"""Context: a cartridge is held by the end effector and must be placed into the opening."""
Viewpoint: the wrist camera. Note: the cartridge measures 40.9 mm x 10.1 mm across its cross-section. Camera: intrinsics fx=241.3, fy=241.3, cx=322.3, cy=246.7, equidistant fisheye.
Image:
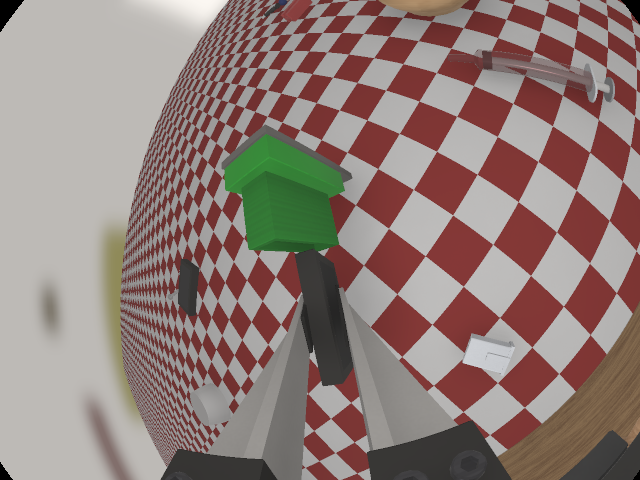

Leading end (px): [316, 258]
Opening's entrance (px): [298, 247]
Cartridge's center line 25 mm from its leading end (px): [326, 302]
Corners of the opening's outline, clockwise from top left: [257, 248], [275, 240], [332, 245], [315, 251]
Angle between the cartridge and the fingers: 65.9°
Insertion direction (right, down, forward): [-0.20, -0.96, 0.19]
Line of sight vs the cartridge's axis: 75.5°
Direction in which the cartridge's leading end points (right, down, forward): [-0.21, -0.93, 0.29]
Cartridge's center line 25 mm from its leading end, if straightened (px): [325, 302]
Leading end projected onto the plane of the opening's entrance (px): [315, 251]
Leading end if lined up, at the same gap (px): [300, 256]
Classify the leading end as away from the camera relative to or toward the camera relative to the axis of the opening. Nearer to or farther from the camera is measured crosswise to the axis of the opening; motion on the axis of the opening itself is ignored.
Away
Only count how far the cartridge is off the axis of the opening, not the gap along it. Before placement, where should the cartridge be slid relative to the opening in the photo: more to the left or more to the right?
It should be slid more to the left.
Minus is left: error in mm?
8 mm
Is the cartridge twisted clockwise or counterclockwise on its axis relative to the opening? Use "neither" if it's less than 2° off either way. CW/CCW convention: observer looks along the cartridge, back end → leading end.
Clockwise
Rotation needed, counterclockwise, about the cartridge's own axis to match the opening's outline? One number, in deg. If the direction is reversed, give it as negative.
20.6
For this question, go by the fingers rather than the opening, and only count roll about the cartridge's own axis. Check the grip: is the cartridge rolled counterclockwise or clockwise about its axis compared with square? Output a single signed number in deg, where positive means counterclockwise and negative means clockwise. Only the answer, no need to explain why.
11.9
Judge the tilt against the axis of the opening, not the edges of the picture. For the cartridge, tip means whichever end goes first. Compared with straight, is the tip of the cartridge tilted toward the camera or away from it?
The tip is tilted 5.7° away from the camera.
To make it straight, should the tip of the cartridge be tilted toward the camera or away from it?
The tip should be tilted 5.7° toward the camera.
